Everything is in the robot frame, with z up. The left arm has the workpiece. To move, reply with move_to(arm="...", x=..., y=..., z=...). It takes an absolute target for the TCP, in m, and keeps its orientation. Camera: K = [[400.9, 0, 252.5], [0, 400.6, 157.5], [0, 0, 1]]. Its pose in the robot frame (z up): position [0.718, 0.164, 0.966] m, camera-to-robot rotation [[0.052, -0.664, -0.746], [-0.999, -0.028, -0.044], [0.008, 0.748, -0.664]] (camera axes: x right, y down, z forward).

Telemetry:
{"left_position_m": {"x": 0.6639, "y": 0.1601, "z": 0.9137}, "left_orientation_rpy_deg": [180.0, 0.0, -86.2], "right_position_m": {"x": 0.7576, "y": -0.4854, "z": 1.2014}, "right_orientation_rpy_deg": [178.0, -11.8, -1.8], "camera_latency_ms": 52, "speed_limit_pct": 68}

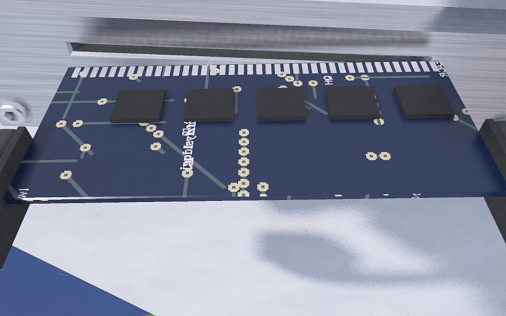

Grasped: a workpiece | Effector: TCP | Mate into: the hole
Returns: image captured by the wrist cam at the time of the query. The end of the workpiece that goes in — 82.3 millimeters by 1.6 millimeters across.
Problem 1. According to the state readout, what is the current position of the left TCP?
{"x": 0.6639, "y": 0.1601, "z": 0.9137}
